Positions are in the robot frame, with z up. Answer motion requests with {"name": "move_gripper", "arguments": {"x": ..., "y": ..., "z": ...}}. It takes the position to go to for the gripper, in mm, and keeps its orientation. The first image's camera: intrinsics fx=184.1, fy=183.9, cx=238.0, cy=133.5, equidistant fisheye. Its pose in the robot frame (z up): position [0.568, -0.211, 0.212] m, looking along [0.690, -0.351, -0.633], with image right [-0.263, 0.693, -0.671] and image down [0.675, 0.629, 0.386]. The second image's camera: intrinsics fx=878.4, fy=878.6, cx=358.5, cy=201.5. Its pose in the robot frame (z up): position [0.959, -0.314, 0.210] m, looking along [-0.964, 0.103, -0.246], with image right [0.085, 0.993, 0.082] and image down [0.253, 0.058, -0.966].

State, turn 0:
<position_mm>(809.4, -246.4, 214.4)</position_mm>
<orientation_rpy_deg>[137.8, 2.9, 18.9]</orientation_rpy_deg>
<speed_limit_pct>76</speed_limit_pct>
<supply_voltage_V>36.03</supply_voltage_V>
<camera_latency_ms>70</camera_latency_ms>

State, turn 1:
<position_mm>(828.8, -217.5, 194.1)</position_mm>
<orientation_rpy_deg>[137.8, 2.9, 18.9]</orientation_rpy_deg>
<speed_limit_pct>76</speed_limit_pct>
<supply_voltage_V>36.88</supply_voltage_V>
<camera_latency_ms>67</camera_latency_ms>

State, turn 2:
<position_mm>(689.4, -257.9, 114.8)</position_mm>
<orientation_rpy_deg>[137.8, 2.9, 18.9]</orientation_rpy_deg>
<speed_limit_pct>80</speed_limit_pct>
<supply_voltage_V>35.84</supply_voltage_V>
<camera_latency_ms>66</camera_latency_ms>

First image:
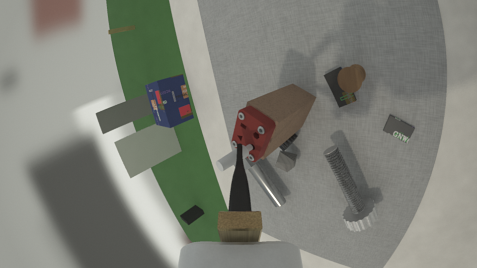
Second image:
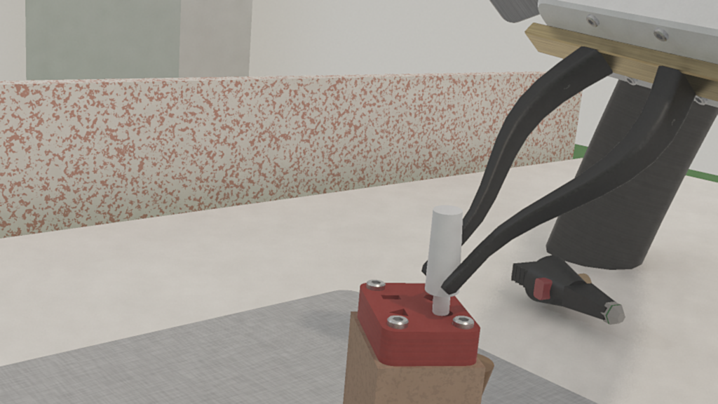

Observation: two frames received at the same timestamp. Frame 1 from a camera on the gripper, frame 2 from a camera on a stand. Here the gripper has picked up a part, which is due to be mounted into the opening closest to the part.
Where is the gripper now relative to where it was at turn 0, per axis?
(-120.0, -11.5, -99.6)
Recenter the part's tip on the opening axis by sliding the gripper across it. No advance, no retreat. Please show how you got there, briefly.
Now at (689.4, -257.9, 114.8)
Move by (-0.7, 1.4, 0.0)
x: 689.4 - 0.7 = 688.7
y: -257.9 + 1.4 = -256.5
z: 114.8 + 0.0 = 114.8
Answer: {"name": "move_gripper", "arguments": {"x": 688.7, "y": -256.5, "z": 114.8}}
